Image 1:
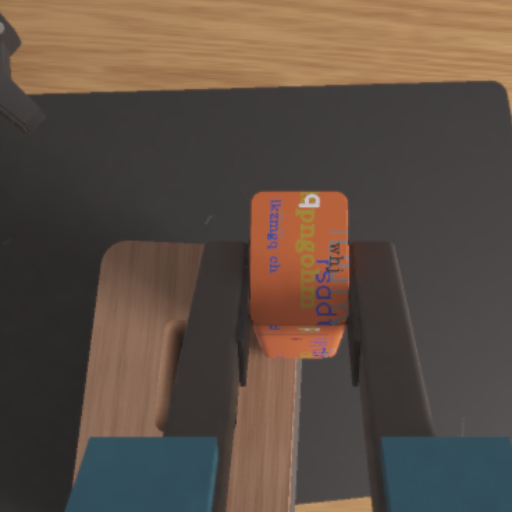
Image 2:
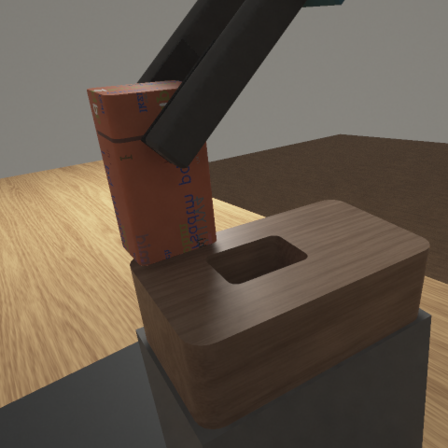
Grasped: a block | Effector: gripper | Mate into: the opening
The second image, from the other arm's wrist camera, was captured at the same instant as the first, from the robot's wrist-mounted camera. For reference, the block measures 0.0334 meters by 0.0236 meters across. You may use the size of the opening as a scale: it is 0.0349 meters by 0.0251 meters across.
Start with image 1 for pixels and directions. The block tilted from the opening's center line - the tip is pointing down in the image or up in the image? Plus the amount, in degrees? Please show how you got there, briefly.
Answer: Tip at [299, 305]
50 mm back along its center line: [299, 267]
If it were straight, that would be at [299, 267]
The difference has a component of 0.0 px up in the image
At about 3.83 px/mm, that's 0.0 / 3.83 = 0.0 mm
Its back end leans asin(0.0 / 50) = 0° that way
Answer: 0 degrees
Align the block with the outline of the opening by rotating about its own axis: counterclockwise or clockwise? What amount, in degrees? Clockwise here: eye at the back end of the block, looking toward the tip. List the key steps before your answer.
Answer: Across its tip, its midline runs from [262, 305] to [336, 305]
Matched to the opening, that would run from [262, 303] to [336, 307]
So it's rolled about 3° counterclockwise
Answer: clockwise, 3 degrees
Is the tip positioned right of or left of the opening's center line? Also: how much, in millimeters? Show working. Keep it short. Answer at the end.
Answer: Tip at [299, 305], opening at [199, 376]
Gap along the axis ≈ 1.0 mm
Pushed straight in, it lands at [299, 306]
Its miss has a component of 98.5 px right
Scale that way ≈ 3.16 px/mm
Offset = 98.5 / 3.16 = 31.2 mm
Answer: right, 31.2 mm
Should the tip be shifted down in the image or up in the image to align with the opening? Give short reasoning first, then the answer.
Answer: Tip at [299, 305], opening at [199, 376]
Gap along the axis ≈ 1.0 mm
Pushed straight in, it lands at [299, 306]
Its miss has a component of 70.1 px up in the image
Scale that way ≈ 3.16 px/mm
Offset = 70.1 / 3.16 = 22.2 mm
Answer: down
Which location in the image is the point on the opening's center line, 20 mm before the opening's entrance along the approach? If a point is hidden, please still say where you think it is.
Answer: [190, 369]
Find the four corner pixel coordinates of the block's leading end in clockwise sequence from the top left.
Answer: [262, 255], [335, 255], [336, 358], [261, 358]
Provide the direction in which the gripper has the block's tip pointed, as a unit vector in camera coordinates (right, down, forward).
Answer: [0.00, 0.28, 0.96]
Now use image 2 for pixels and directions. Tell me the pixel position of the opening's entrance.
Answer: [256, 257]
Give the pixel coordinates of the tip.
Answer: [170, 243]
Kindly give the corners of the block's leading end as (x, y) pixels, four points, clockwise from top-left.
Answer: [120, 244], [193, 222], [219, 241], [141, 267]
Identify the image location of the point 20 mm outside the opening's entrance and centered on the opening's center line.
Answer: [254, 210]
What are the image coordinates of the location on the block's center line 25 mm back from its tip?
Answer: [160, 186]
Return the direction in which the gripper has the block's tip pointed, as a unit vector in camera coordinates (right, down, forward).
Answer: [0.02, 0.88, 0.48]
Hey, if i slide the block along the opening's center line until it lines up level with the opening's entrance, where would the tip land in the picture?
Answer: [170, 245]
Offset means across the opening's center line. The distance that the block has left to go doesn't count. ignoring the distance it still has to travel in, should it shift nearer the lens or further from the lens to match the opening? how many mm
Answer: nearer the lens, 18.4 mm
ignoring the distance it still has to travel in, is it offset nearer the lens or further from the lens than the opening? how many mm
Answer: further from the lens, 18.4 mm
